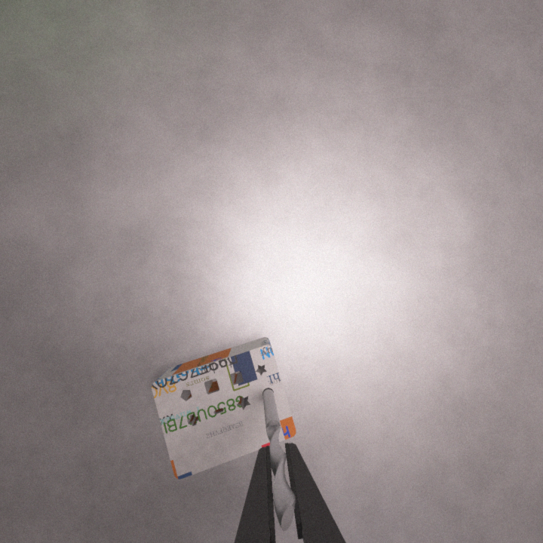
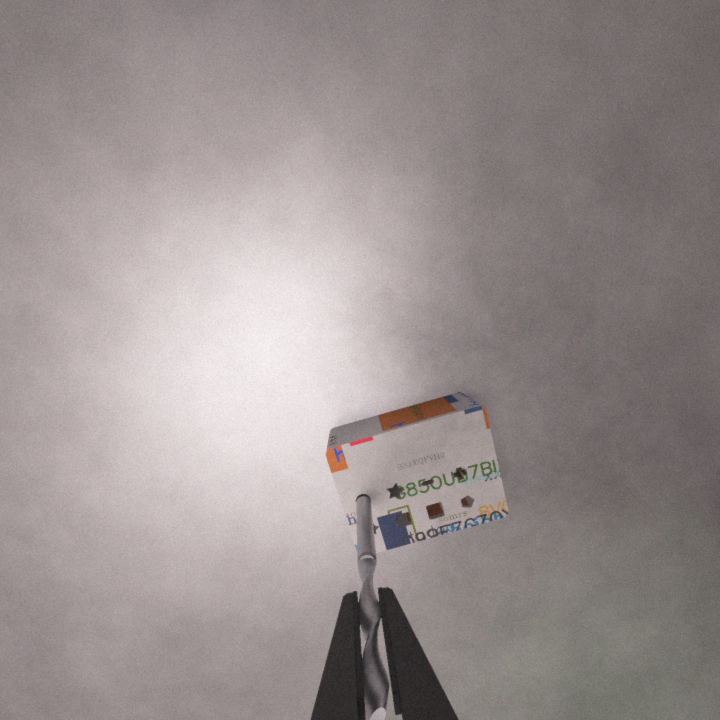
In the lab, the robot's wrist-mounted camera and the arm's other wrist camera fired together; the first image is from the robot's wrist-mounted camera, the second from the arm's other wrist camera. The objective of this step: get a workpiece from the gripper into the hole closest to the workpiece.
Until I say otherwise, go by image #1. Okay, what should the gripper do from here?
It's lined up and straight, so slide it straight in.
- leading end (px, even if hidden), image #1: [268, 394]
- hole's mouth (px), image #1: [268, 393]
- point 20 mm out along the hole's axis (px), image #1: [270, 411]
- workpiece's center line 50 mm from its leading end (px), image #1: [277, 454]
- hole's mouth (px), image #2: [363, 500]
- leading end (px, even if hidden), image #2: [363, 502]
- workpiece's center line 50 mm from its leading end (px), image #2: [370, 607]
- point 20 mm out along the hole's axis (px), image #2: [365, 532]
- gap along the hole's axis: 1.1 mm
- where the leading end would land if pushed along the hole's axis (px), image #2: [363, 500]
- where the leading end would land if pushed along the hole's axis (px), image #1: [268, 393]
